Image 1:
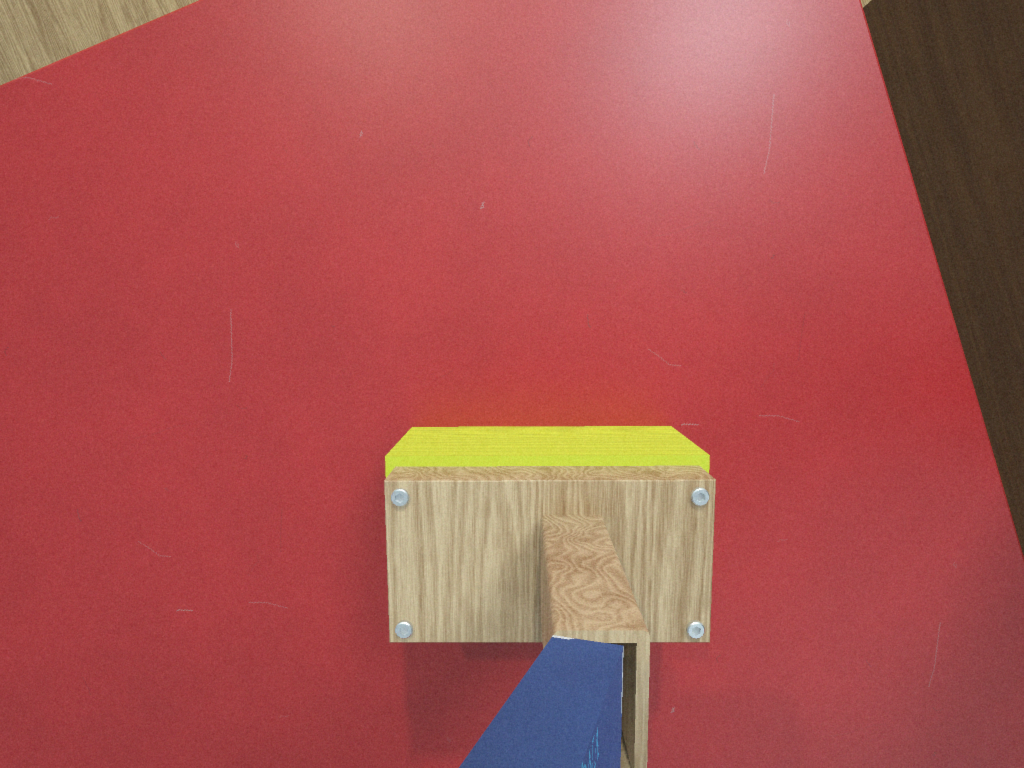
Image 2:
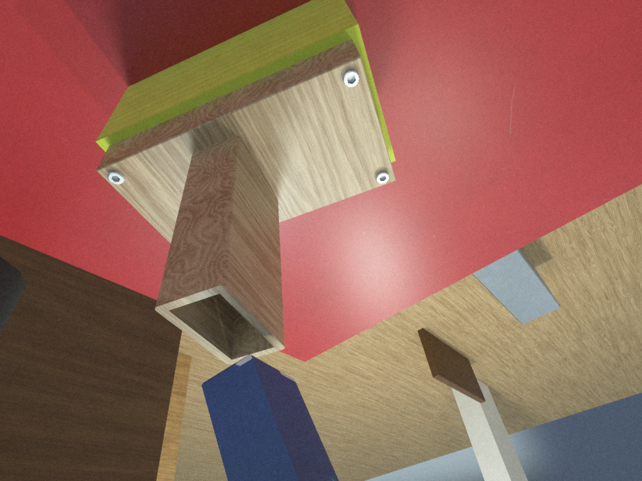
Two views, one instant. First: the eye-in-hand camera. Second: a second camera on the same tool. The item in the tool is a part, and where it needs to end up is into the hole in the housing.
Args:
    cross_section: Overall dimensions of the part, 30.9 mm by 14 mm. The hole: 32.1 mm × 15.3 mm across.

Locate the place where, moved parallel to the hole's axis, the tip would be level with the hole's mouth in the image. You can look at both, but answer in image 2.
(253, 337)
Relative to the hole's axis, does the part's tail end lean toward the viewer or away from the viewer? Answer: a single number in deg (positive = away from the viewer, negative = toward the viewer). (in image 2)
1
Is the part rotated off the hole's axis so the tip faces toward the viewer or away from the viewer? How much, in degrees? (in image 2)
1° toward
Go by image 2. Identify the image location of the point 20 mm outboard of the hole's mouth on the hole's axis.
(220, 399)
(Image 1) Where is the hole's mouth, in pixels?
(600, 711)
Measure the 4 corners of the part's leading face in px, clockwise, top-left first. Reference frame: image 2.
(204, 382), (249, 354), (291, 378), (256, 399)
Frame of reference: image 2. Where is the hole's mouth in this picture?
(226, 330)
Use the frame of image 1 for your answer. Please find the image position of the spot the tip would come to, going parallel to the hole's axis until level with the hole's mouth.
(579, 678)
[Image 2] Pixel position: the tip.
(252, 379)
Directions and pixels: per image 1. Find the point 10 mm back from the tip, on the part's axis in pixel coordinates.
(575, 745)
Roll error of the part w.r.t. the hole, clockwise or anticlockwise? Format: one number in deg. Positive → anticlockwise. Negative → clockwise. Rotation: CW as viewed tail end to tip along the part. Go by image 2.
-1
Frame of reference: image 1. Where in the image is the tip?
(585, 719)
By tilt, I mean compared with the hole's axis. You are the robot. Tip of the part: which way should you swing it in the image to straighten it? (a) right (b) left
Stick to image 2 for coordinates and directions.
a
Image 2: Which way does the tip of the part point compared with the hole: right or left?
Left
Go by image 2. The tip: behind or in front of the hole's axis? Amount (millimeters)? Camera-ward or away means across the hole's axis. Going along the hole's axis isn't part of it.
4.2 mm behind
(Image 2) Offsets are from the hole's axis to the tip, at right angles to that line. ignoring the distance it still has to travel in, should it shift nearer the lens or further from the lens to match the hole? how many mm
nearer the lens, 4.2 mm
